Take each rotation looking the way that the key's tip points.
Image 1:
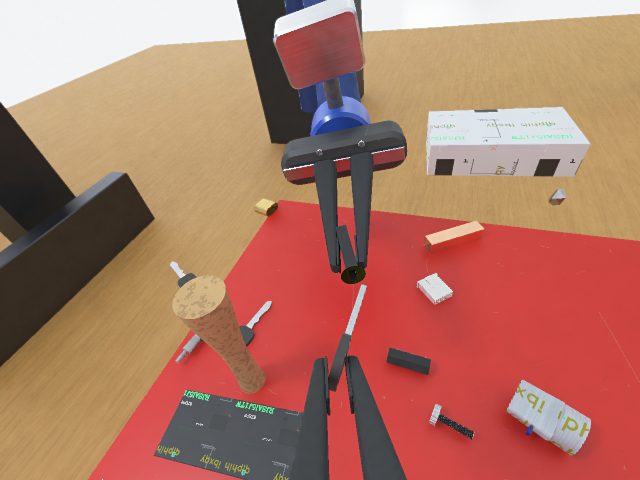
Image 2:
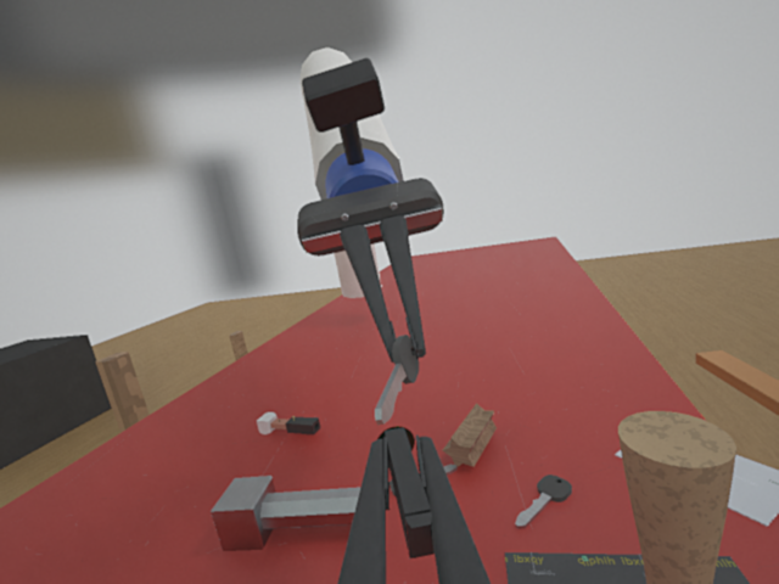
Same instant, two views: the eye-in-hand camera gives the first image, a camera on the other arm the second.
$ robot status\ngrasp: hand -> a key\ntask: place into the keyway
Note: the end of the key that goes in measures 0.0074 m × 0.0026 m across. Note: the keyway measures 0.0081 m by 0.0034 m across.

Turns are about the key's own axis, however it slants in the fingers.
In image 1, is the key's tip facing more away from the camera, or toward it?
Away
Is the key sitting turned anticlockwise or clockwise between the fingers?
Clockwise
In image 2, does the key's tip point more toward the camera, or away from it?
Toward
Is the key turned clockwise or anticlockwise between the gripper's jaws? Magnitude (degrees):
9.3° clockwise
